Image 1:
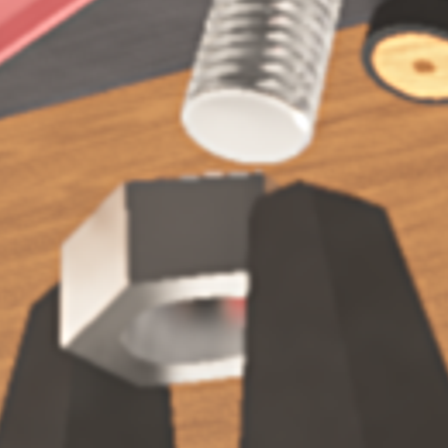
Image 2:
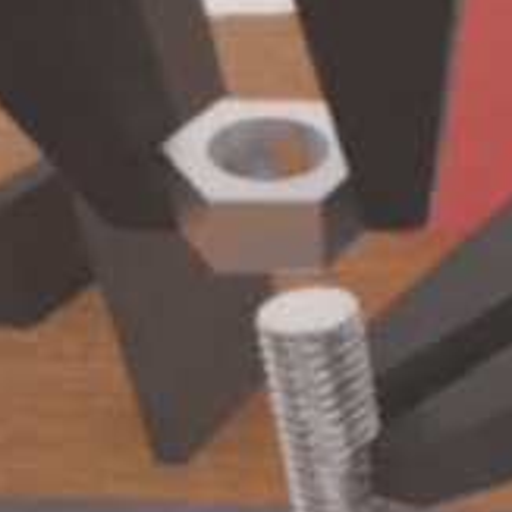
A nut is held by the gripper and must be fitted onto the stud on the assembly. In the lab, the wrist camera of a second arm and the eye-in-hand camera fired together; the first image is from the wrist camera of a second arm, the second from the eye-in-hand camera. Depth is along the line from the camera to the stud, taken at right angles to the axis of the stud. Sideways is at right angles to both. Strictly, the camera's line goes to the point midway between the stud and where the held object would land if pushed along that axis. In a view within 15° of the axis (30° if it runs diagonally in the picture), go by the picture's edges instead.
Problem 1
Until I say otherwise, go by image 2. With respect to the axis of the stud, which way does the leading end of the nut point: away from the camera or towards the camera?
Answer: away
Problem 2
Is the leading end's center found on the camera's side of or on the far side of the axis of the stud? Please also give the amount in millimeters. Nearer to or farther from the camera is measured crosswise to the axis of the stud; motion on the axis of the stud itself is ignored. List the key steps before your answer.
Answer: Image 2: leading end at (275, 222), stud at (308, 308)
Image 1: leading end at (198, 230), stud at (246, 129)
Let g be the gap along the axis, d the offset away from image 2's camera, and s the offset to the right in image 2
s ≈ -1.6 mm
In image 2 it looks 8.6 mm out along the axis: 0.9 g + 0.44 d = 8.6
In image 1 it looks -1.5 mm across the axis (right is positive): -0.97 d + 0.25 s = -1.5
Solving: g = 9.0 mm, d = 1.1 mm
So: 1.1 mm to the far side
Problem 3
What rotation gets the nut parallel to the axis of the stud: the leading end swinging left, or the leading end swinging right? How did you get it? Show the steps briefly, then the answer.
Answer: Leading end at (275, 222)
10 mm back along its center line: (267, 134)
If it were straight, that would be at (256, 123)
The difference has a component of 9.0 px right
At about 11.47 px/mm, that's 9.0 / 11.47 = 0.8 mm
Its tail end leans asin(0.8 / 10) = 5° that way, so its leading end points left
So: right
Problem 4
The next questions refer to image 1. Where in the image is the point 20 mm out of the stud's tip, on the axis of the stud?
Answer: (188, 357)
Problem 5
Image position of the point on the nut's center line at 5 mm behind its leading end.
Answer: (201, 288)
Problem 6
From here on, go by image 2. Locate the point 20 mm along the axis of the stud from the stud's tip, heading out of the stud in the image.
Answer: (273, 115)
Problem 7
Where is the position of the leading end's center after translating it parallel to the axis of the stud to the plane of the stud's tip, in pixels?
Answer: (290, 306)
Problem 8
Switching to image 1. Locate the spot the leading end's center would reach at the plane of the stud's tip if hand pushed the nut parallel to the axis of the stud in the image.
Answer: (223, 134)
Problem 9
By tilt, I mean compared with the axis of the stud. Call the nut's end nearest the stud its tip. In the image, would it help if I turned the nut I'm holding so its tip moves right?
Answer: Yes
